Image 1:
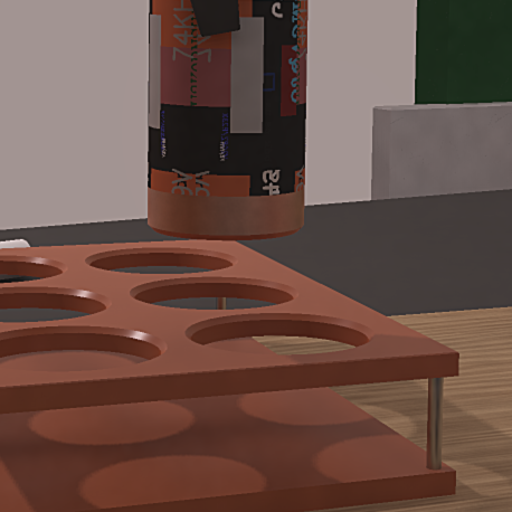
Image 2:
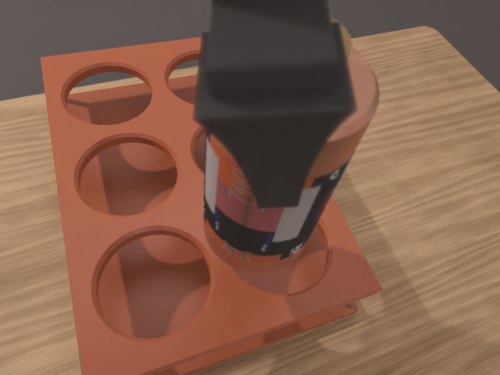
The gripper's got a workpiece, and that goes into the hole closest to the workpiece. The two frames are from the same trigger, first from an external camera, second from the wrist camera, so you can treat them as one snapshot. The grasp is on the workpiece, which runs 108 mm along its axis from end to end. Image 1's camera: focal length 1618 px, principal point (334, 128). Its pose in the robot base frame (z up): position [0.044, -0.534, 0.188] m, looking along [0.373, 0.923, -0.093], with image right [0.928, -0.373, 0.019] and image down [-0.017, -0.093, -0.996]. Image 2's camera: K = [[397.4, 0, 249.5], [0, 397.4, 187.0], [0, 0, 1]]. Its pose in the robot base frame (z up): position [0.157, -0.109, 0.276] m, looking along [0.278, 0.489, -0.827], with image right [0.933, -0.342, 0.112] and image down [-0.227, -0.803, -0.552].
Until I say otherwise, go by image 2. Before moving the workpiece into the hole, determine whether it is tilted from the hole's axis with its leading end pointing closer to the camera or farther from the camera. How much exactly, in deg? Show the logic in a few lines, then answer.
If it were straight, the workpiece would be seen about 29° from end-on
It's seen about 29° from end-on
Its back end leans 29 - 29 = 0°
=> 0°

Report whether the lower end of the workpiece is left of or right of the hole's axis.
left

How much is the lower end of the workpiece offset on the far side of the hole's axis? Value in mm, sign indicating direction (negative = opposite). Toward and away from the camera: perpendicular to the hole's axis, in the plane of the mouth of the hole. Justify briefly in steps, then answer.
Image 2: leading end at (255, 224), hole at (279, 242)
Image 1: leading end at (225, 228), hole at (280, 332)
Let g be the gap along the axis, d the offset away from image 2's camera, and s the offset to the right in image 2
s ≈ -14.9 mm
In image 2 it looks 3.7 mm out along the axis: 0.47 g + 0.88 d + 0.06 s = 3.7
In image 1 it looks 33.9 mm out along the axis: 0.98 g + 0.21 d - 0.07 s = 33.9
Solving: g = 36.6 mm, d = -14.3 mm
=> -14.3
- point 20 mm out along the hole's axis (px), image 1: (281, 274)
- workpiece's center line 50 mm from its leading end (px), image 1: (227, 78)
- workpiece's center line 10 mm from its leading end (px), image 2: (258, 214)
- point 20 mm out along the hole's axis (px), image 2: (285, 226)
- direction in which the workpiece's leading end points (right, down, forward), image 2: [-0.11, 0.55, 0.83]
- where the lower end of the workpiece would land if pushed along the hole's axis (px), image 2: (247, 255)
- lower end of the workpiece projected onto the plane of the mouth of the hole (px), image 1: (224, 338)

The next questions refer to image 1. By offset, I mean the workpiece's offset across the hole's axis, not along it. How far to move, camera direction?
8.8 mm away from the camera.
